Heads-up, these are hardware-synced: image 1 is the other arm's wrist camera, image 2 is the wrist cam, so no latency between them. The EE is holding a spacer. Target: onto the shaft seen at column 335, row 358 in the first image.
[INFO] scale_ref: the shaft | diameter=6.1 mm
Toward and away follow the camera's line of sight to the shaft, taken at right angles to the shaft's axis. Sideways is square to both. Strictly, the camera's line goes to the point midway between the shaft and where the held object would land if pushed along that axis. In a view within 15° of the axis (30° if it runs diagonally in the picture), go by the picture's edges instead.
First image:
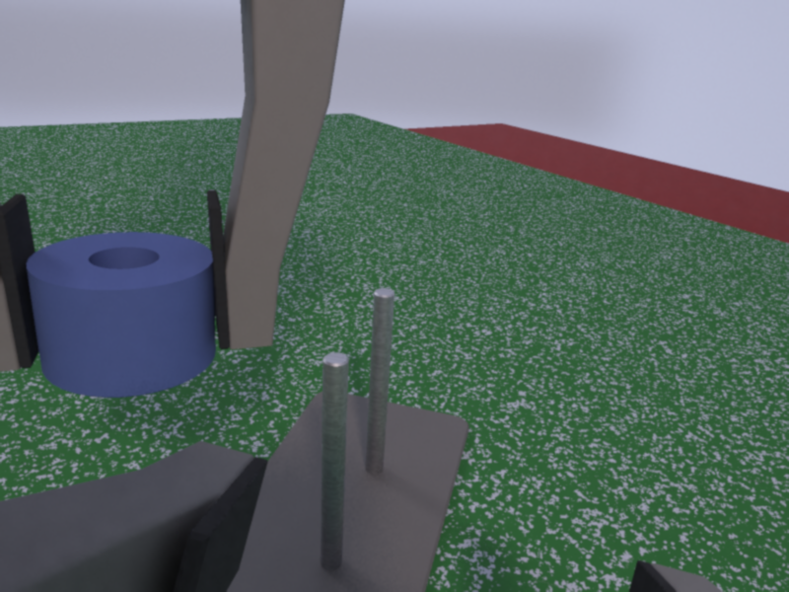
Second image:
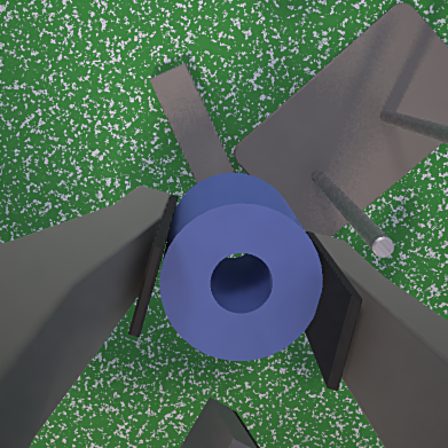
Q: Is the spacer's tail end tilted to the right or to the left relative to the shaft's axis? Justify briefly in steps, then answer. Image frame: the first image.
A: Leading end at (132, 355)
20 mm back along its center line: (125, 263)
If it were straight, that would be at (120, 264)
The difference has a component of 3.9 px to the right
At about 5.58 px/mm, that's 3.9 / 5.58 = 0.7 mm
Its tail end leans asin(0.7 / 20) = 2° that way, so its leading end points to the left
So: Right

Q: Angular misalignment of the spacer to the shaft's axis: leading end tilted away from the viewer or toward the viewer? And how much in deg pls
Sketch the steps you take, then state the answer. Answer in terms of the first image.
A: If it were straight, the spacer would be seen about 61° from end-on
It's seen about 62° from end-on
Its tail end leans 62 - 61 = 1° away from the viewer, so its leading end points toward the viewer
So: Toward, 1°

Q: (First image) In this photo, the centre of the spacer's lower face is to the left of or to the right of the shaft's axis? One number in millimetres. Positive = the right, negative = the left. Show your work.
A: Leading end at (132, 355), shaft at (335, 358)
Gap along the axis ≈ 8.0 mm
Pushed straight on, it lands at (137, 388)
Its miss has a component of 199.4 px to the left
Scale that way ≈ 4.61 px/mm
Offset = 199.4 / 4.61 = 43.3 mm
So: -43.3

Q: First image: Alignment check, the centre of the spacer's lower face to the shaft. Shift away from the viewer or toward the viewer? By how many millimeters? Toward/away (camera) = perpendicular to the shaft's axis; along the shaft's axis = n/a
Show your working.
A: The first image: leading end at (132, 355), shaft at (335, 358)
The second image: leading end at (232, 234), shaft at (384, 248)
Let g be the gap along the axis, d the offset away from the first image's camera, and s the offset to the right in the first image
s ≈ -43.3 mm
In the first image it looks 0.0 mm out along the axis: 0.86 g + 0.5 d + 0.08 s = 0.0
In the second image it looks -26.6 mm across the axis (right is positive): 0.88 d + 0.48 s = -26.6
Solving: g = 7.9 mm, d = -6.6 mm
So: Away, 6.6 mm

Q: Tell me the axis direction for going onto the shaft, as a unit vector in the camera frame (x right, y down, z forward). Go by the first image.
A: [-0.06, 0.91, 0.41]

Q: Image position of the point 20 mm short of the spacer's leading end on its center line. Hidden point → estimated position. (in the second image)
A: (240, 279)

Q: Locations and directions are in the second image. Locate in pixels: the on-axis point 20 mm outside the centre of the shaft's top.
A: (425, 293)

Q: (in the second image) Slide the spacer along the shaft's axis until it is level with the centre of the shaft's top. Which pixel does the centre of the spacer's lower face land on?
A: (231, 220)
